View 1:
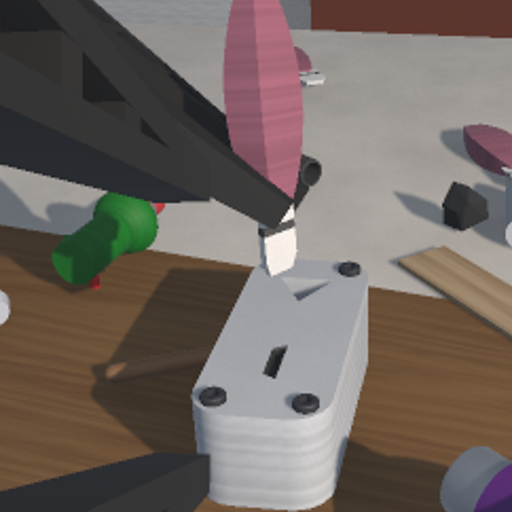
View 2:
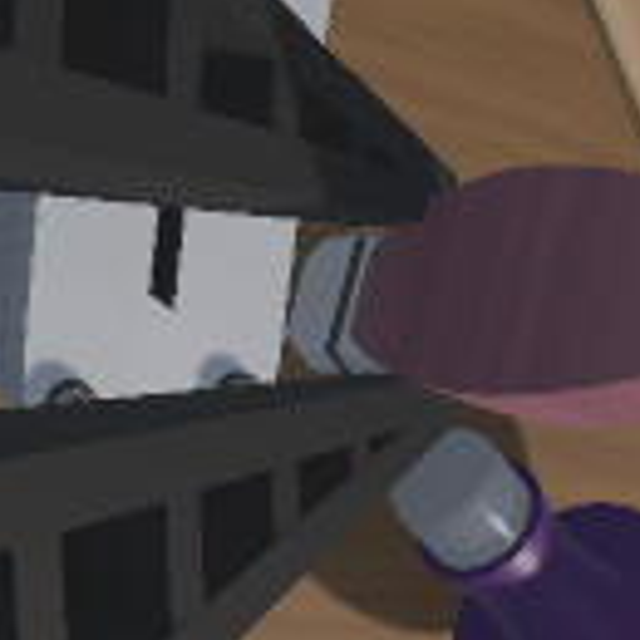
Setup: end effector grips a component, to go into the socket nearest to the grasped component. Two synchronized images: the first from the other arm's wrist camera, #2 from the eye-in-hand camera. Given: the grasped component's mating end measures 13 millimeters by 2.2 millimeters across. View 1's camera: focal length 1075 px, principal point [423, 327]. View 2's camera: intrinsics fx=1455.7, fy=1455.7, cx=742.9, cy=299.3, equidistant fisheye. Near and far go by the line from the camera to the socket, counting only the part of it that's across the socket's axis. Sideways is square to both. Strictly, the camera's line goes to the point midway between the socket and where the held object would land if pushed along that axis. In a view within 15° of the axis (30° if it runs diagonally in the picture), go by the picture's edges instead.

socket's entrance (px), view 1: [274, 361]
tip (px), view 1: [279, 271]
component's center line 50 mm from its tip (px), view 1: [259, 38]
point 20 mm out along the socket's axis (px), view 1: [270, 285]
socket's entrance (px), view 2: [168, 242]
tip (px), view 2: [303, 297]
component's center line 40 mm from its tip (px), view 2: [571, 297]
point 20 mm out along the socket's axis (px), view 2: [264, 288]
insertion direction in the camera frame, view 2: [-0.75, -0.24, 0.61]
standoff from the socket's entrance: 23.7 mm
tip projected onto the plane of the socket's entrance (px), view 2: [185, 242]
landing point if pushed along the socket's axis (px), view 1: [283, 361]

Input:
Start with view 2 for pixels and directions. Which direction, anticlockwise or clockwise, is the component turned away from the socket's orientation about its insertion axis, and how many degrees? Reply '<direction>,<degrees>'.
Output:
clockwise,18

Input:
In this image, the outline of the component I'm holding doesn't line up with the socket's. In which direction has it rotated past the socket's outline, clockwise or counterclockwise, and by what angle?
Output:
Clockwise, 18°.

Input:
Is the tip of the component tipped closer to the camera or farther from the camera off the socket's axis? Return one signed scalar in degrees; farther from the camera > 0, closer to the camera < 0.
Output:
+10

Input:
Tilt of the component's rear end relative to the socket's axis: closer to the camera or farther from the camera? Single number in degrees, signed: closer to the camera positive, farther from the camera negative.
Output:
+10

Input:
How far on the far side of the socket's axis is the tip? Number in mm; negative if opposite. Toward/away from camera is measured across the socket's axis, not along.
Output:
+1.9

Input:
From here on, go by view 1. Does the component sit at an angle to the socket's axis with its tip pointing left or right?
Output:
right
